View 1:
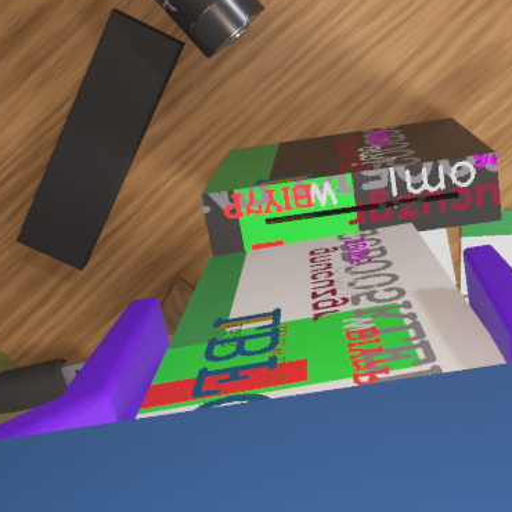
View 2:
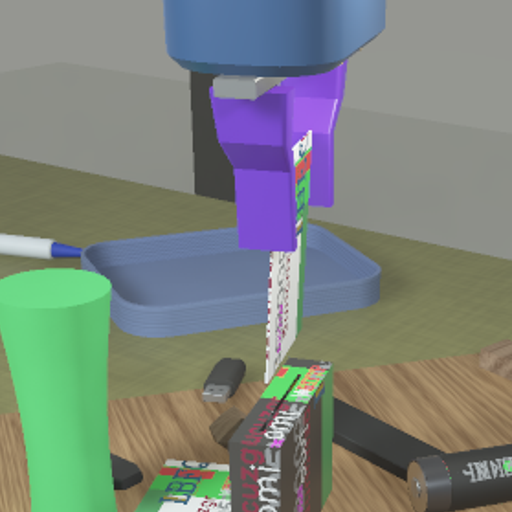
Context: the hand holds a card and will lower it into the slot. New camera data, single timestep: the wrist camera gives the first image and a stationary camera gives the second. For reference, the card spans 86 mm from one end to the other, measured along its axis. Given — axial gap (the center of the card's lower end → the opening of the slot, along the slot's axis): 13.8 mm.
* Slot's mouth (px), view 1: (361, 208)
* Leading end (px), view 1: (310, 241)
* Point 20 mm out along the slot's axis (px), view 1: (366, 230)
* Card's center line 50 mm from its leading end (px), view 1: (315, 311)
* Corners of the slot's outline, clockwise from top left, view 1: (266, 218), (456, 191), (456, 197), (267, 224)
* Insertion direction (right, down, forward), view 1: [0.00, -0.24, 0.97]
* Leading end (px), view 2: (284, 355)
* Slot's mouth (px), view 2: (281, 401)
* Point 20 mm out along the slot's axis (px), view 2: (281, 355)
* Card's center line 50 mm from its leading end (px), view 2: (289, 239)
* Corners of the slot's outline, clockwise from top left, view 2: (297, 375), (301, 375), (264, 430), (259, 430)
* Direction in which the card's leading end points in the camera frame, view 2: [-0.10, 0.86, 0.50]
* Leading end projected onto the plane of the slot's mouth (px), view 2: (284, 385)
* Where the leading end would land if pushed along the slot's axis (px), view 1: (311, 225)
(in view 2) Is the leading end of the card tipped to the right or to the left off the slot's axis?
Left
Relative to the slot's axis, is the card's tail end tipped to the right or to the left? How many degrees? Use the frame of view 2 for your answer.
Right, 3°
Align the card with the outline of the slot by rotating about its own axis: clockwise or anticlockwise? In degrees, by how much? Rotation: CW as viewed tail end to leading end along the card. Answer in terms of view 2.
Clockwise, 1°
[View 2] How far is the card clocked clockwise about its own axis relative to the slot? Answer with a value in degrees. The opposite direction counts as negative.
-1
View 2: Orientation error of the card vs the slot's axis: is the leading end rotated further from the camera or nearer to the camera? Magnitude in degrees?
Further, 3°
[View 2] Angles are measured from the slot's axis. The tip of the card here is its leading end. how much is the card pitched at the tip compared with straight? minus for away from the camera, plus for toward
-3°
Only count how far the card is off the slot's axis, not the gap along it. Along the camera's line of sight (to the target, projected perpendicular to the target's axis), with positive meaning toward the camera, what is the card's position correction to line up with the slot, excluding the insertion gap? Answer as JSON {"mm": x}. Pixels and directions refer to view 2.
{"mm": 15.0}
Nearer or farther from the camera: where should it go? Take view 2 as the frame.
nearer
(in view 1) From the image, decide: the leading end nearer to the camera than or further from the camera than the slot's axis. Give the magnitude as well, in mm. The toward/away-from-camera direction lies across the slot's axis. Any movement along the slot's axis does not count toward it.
Further, 3.9 mm
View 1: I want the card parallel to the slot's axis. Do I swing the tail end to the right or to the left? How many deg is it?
Left, 2°
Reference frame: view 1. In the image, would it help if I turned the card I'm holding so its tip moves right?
Yes
